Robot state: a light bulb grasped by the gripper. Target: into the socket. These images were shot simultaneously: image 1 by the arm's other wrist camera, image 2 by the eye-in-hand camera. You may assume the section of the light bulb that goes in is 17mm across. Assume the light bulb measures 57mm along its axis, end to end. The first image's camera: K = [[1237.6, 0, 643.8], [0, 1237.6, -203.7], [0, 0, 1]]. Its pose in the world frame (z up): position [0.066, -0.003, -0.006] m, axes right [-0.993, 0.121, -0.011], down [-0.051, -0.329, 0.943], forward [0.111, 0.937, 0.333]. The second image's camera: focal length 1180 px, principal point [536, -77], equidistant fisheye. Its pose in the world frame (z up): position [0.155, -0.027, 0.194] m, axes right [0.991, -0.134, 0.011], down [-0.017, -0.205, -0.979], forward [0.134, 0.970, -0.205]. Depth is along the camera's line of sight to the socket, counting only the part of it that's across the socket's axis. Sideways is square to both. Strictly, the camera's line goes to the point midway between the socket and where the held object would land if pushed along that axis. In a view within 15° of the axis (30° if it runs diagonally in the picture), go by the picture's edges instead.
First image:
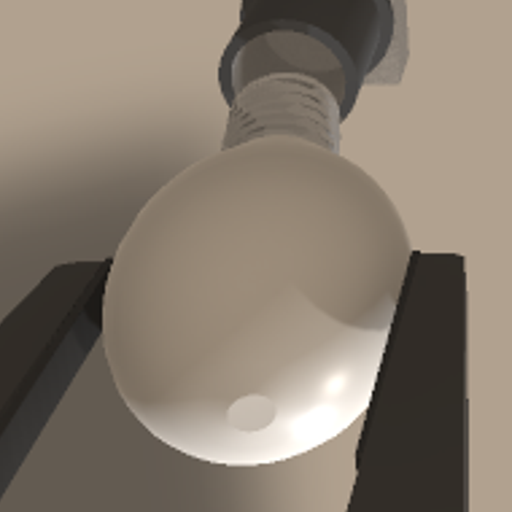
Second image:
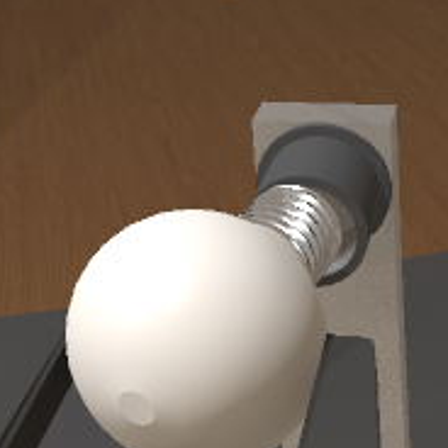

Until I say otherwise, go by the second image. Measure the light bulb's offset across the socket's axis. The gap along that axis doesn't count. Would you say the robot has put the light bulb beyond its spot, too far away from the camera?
No

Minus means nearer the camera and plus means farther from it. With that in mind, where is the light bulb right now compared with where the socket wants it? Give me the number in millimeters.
-2.9 mm

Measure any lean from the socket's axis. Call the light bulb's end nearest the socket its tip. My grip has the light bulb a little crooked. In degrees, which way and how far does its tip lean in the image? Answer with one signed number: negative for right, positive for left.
-11°

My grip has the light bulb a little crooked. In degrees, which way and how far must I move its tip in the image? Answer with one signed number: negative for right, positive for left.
11°
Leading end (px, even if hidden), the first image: [285, 116]
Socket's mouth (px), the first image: [288, 80]
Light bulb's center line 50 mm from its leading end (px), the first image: [257, 364]
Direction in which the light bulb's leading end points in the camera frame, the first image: [-0.20, -0.34, 0.92]
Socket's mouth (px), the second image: [306, 233]
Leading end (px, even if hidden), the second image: [297, 227]
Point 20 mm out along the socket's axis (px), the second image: [284, 289]
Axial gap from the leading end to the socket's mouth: 4.7 mm
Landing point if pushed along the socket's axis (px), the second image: [302, 215]
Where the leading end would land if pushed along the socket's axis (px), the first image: [293, 99]
